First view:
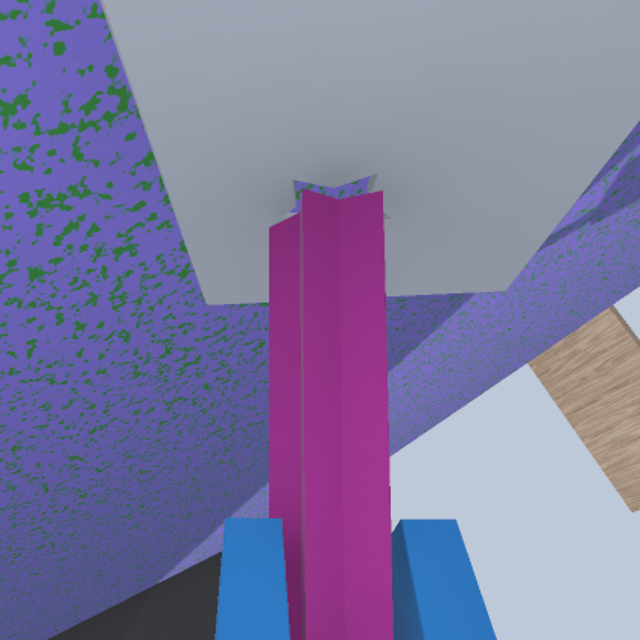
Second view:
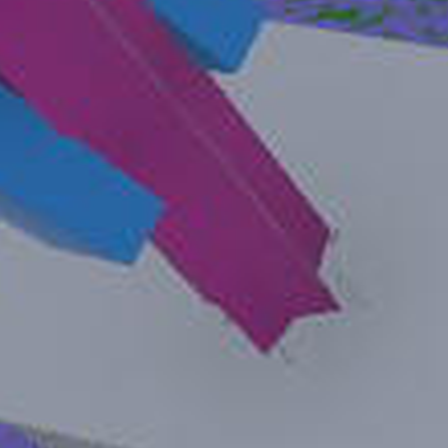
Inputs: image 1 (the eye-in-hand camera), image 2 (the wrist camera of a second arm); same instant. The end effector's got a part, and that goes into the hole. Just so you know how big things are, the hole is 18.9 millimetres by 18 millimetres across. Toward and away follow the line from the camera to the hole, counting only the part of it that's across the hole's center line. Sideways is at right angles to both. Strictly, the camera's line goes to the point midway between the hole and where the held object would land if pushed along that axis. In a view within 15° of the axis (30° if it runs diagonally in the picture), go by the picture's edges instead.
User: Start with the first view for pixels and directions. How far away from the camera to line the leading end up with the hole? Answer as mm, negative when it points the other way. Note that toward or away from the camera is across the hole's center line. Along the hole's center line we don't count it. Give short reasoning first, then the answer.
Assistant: The first view: leading end at [330, 218], hole at [331, 210]
The second view: leading end at [278, 284], hole at [293, 291]
Let g be the gap along the axis, d the offset away from the first view's camera, and s the offset to the right in the first view
s ≈ -0.1 mm
In the first view it looks 1.1 mm out along the axis: 0.85 g + 0.53 d = 1.1
In the second view it looks 1.9 mm out along the axis: 0.51 g - 0.69 d + 0.51 s = 1.9
Solving: g = 2.1 mm, d = -1.3 mm
Answer: +1.3

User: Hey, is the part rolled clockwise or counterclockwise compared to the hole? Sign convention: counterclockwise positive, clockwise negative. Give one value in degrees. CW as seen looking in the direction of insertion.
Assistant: -9

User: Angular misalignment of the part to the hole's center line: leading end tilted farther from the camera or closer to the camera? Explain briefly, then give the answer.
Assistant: If it were straight, the part would be seen about 58° from end-on
It's seen about 61° from end-on
Its tail end leans 61 - 58 = 3° farther from the camera, so its leading end points closer to the camera
Answer: Closer

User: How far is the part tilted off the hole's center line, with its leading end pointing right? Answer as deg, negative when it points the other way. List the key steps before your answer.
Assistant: Leading end at [330, 218]
50 mm back along its center line: [335, 560]
If it were straight, that would be at [339, 560]
The difference has a component of 4.8 px left
At about 7.47 px/mm, that's 4.8 / 7.47 = 0.6 mm
Its tail end leans asin(0.6 / 50) = 1° that way, so its leading end points right
Answer: +1
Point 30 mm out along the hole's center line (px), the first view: [336, 403]
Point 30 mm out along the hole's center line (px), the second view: [203, 192]
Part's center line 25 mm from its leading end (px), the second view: [210, 205]
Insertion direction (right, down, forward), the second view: [0.30, 0.45, 0.84]
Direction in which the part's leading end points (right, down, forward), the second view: [0.26, 0.43, 0.86]
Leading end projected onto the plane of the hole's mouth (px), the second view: [284, 291]
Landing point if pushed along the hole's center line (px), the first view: [330, 205]

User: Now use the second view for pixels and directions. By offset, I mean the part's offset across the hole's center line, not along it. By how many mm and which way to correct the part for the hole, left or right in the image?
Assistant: 0.8 mm right
